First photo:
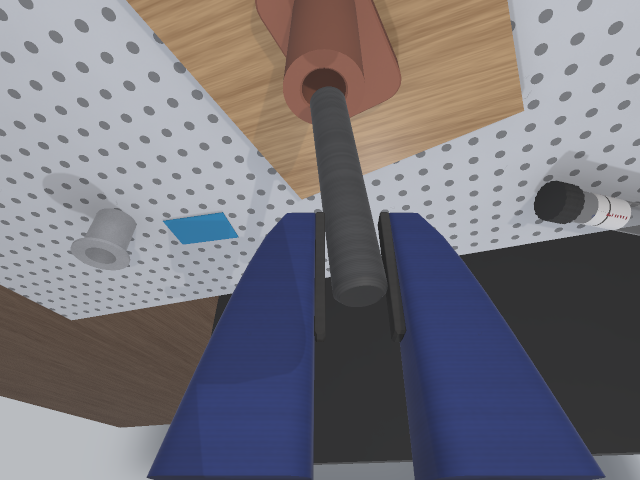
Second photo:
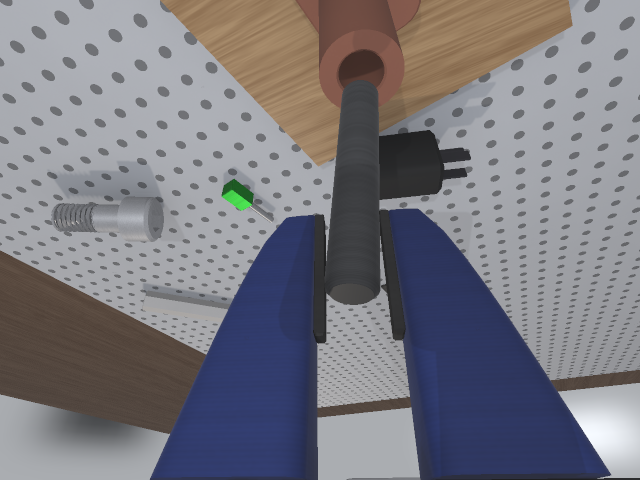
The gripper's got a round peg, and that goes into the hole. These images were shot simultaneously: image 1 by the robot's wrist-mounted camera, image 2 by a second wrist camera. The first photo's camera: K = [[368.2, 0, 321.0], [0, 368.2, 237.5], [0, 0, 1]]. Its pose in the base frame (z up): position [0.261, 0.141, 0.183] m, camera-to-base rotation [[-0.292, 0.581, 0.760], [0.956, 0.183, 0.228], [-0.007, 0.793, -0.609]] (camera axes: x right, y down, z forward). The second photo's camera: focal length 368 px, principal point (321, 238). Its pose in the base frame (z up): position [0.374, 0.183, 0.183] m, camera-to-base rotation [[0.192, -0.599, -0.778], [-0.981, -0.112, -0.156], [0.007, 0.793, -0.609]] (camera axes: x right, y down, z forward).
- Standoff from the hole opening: 8.1 mm
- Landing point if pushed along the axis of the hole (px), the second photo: (358, 79)
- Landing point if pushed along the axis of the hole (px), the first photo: (327, 86)
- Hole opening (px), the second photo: (361, 74)
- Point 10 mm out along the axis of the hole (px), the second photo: (364, 93)
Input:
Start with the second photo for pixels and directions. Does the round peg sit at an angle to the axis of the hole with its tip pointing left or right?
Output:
Right
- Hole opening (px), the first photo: (323, 90)
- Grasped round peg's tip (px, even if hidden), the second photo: (360, 94)
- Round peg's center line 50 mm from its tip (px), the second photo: (354, 231)
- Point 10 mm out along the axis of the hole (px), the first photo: (323, 109)
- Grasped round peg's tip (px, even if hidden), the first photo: (327, 101)
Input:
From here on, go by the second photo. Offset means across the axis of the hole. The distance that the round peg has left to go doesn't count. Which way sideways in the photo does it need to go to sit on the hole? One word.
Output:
right
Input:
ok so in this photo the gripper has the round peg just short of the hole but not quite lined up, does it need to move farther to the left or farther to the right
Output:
farther to the right
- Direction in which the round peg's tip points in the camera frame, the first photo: [-0.09, -0.79, 0.61]
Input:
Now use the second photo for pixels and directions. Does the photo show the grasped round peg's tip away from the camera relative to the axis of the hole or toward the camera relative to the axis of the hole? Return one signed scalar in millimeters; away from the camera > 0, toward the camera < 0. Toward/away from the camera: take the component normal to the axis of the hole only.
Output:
1.5
